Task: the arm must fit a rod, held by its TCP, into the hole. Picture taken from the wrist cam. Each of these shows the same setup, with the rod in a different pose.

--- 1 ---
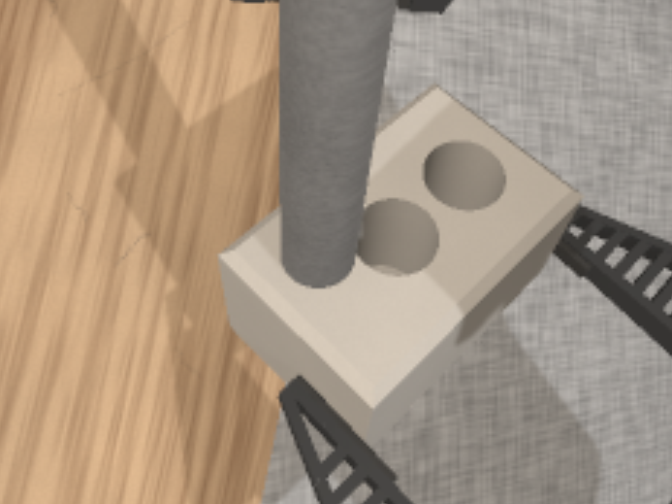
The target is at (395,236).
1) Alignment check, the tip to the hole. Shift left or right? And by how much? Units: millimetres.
14.3 mm right
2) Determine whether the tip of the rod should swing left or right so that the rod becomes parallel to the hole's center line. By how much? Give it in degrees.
1 degree right
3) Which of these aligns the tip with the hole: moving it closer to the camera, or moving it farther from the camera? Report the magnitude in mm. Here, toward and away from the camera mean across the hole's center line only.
6.3 mm farther
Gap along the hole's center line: 0.3 mm

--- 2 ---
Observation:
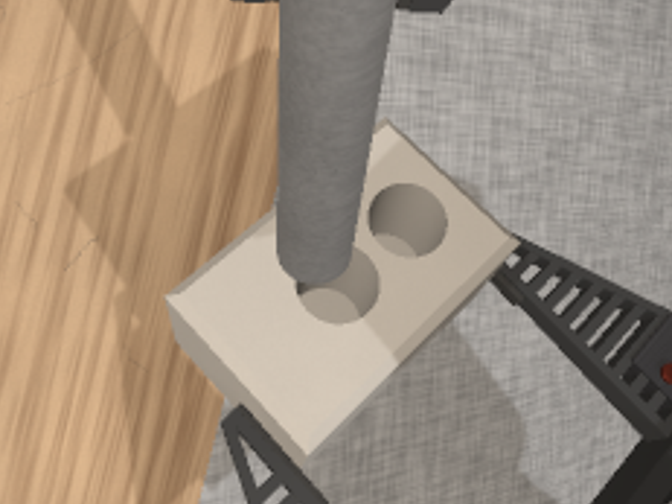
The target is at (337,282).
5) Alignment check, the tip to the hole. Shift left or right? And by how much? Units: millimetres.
6.2 mm right
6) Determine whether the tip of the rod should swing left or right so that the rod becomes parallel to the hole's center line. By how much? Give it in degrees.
4 degrees left
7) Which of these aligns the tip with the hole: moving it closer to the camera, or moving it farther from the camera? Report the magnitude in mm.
1.0 mm closer
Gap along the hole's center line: 11.0 mm

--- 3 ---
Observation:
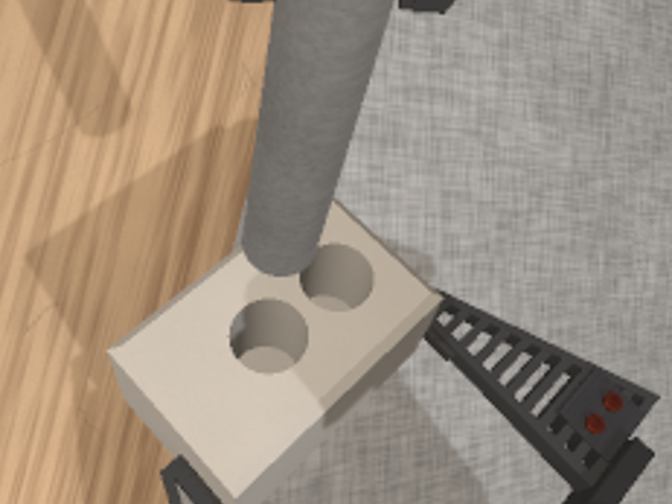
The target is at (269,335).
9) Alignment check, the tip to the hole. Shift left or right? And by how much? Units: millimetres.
0.3 mm left
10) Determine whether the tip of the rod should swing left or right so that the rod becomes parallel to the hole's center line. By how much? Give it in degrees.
3 degrees right
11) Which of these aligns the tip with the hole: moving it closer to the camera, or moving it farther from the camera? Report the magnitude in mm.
6.7 mm closer
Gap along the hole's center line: 30.4 mm

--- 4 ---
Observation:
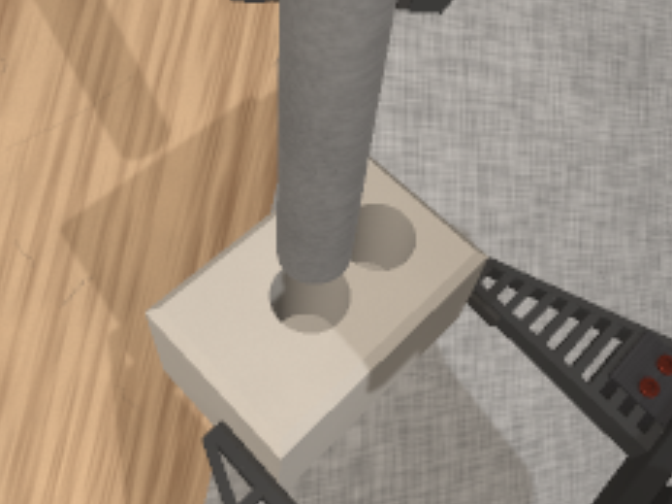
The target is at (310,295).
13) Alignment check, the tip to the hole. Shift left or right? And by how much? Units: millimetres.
0.0 mm
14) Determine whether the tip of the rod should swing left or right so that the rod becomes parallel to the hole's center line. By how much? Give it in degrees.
0 degrees
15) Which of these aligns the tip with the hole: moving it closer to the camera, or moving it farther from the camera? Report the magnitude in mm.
0.0 mm
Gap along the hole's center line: 20.1 mm

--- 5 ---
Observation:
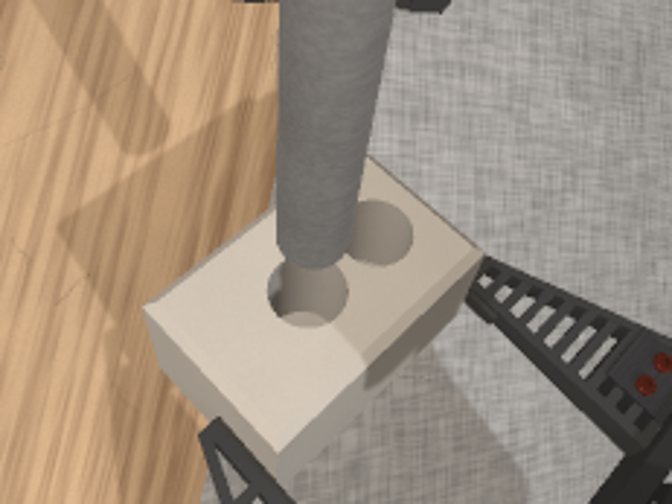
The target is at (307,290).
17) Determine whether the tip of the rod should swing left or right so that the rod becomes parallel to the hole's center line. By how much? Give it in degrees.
0 degrees
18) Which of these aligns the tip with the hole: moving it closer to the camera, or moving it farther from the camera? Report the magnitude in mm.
2.1 mm closer
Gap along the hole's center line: 19.4 mm

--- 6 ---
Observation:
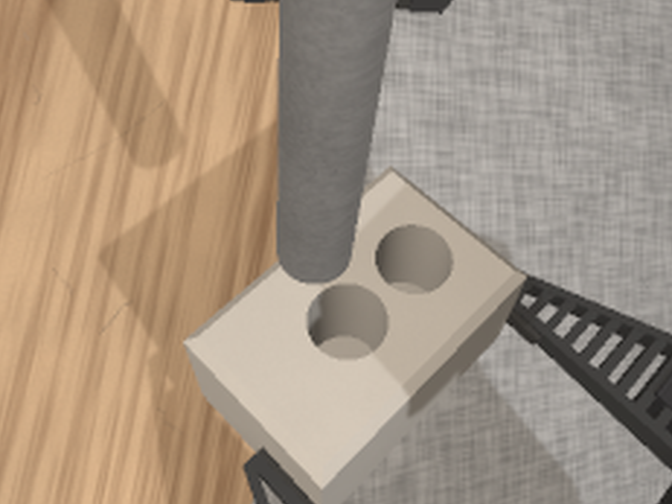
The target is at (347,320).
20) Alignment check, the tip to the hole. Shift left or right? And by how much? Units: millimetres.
7.0 mm right
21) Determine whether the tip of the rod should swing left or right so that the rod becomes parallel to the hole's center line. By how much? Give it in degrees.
3 degrees right
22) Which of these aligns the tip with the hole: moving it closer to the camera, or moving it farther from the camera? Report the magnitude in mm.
4.9 mm closer
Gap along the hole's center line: 21.5 mm

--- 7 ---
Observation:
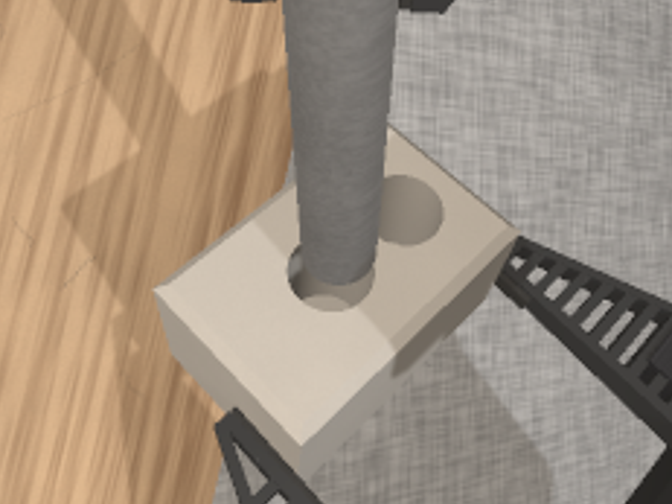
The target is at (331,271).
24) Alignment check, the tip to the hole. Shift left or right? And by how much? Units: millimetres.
1.0 mm left
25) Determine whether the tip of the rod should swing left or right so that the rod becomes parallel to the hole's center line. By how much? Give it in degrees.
4 degrees left
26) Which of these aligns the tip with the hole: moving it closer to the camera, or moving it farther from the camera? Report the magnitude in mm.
1.4 mm closer
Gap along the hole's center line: 6.0 mm

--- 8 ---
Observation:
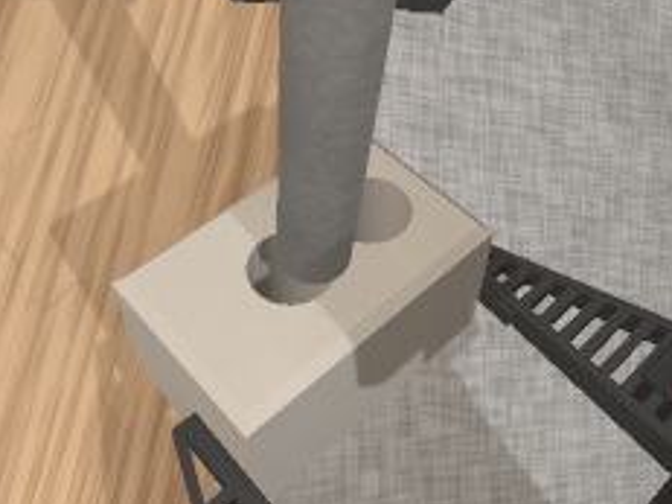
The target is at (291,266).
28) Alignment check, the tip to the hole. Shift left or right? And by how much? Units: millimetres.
4.5 mm left
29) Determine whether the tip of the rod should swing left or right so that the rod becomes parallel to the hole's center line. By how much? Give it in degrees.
3 degrees right
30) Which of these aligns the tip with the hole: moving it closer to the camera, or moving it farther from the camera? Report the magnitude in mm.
1.7 mm closer
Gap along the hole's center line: 2.5 mm
